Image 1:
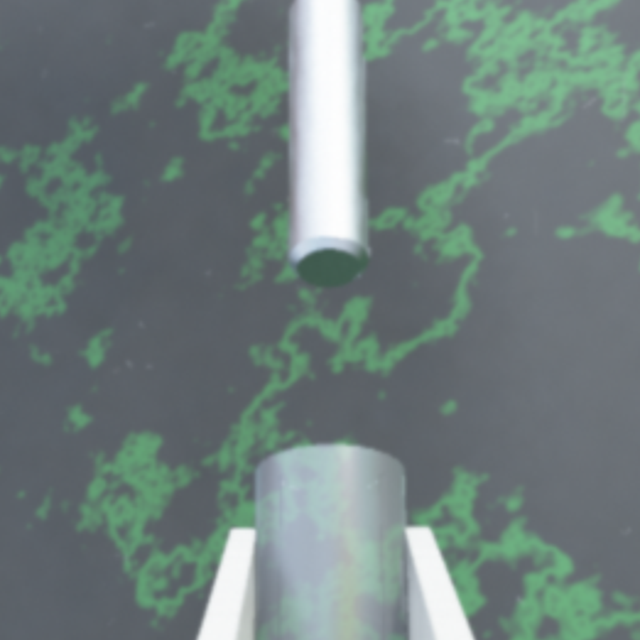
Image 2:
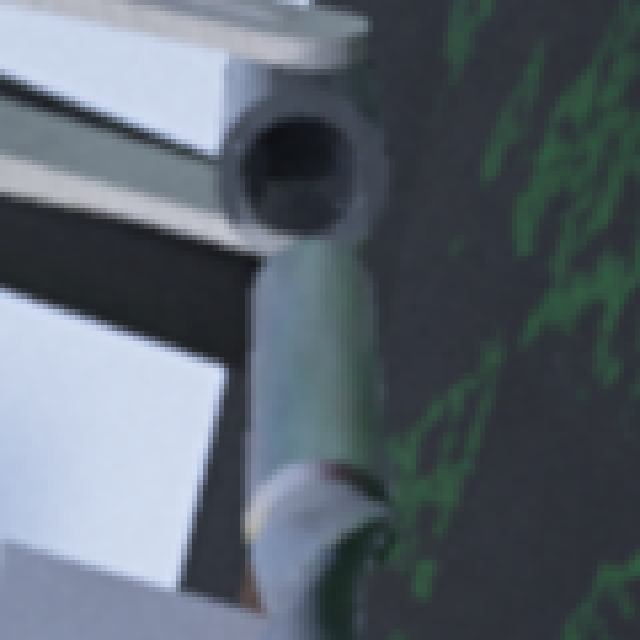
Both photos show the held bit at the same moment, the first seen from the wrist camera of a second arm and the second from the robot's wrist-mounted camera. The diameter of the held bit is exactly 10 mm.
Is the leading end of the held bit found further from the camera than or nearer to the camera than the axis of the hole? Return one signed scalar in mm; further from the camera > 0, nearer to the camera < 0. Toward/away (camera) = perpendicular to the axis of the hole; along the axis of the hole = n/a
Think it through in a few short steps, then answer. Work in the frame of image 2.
Image 2: leading end at (313, 293), hole at (302, 178)
Image 1: leading end at (328, 268), hole at (330, 474)
Let g be the gap along the axis, d the offset away from image 2's camera, and s the offset to the right in image 2
s ≈ 0.7 mm
In image 2 it looks 9.0 mm out along the axis: 0.32 g + 0.95 d - 0.01 s = 9.0
In image 1 it looks 25.3 mm out along the axis: 0.94 g - 0.01 d - 0.35 s = 25.3
Solving: g = 27.2 mm, d = 0.3 mm
=> +0.3
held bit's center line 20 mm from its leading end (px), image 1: (327, 134)
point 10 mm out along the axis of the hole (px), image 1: (329, 393)
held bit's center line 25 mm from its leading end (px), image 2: (318, 431)
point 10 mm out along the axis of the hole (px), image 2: (303, 216)
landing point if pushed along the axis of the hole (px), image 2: (309, 180)
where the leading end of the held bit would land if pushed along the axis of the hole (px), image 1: (331, 476)
